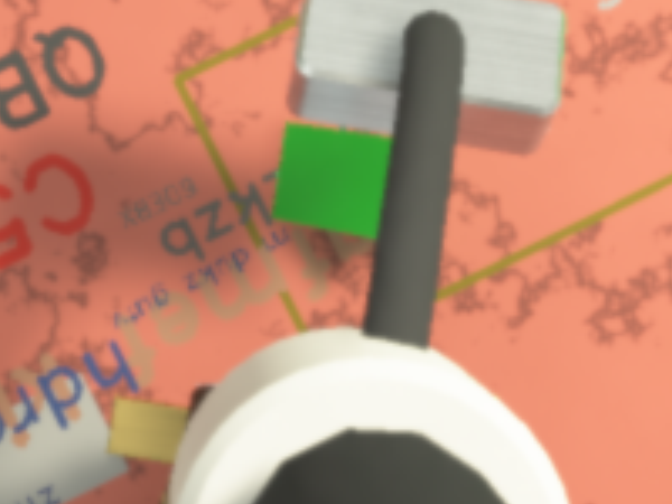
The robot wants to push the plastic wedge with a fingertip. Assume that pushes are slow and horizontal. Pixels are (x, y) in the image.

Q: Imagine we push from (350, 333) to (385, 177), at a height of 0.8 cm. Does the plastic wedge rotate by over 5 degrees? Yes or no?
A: Yes
